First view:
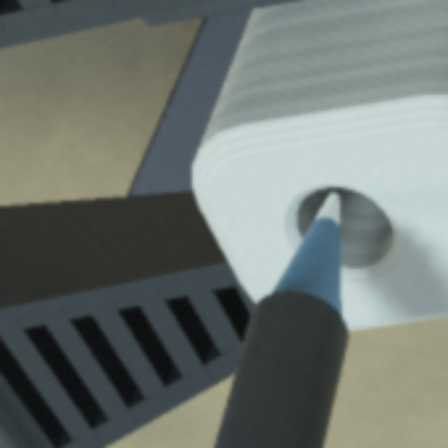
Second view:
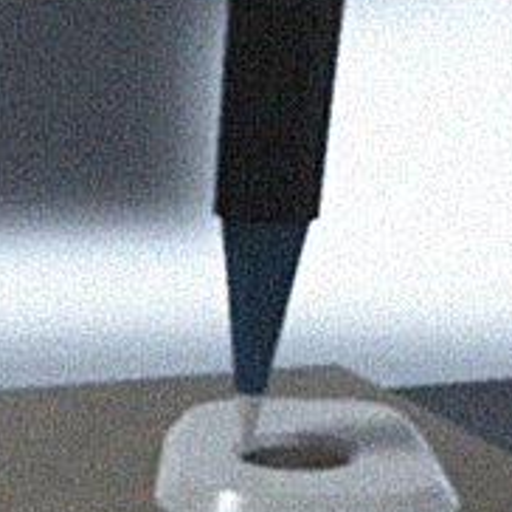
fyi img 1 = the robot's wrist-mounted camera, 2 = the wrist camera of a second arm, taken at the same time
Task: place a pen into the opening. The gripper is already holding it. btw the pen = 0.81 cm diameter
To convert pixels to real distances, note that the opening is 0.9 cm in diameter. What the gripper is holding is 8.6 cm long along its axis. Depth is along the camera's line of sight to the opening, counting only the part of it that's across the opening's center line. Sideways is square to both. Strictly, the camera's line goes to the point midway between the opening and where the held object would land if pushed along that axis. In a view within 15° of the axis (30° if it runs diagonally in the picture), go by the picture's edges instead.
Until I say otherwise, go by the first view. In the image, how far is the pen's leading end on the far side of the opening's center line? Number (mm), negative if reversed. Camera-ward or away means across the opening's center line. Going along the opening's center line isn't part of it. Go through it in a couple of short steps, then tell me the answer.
The first view: leading end at (334, 196), opening at (343, 234)
The second view: leading end at (245, 445), opening at (295, 450)
Let g be the gap along the axis, d the offset away from the first view's camera, and s the offset to the right in the first view
s ≈ -1.7 mm
In the first view it looks -2.9 mm out along the axis: 0.63 g + 0.78 d + 0.01 s = -2.9
In the second view it looks 0.3 mm out along the axis: 0.96 g - 0.14 d + 0.24 s = 0.3
Solving: g = 0.2 mm, d = -3.8 mm
=> -3.8
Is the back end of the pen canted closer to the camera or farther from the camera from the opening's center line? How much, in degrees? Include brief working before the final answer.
If it were straight, the pen would be seen about 38° from end-on
It's seen about 40° from end-on
Its back end leans 40 - 38 = 2° farther from the camera, so its leading end points closer to the camera
=> farther, 2°
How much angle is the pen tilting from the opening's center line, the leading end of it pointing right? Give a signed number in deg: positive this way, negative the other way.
-1
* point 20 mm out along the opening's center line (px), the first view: (303, 379)
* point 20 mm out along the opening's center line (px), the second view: (314, 177)
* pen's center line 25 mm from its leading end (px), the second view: (277, 96)
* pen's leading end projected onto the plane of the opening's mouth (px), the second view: (244, 447)
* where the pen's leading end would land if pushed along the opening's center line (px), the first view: (334, 195)
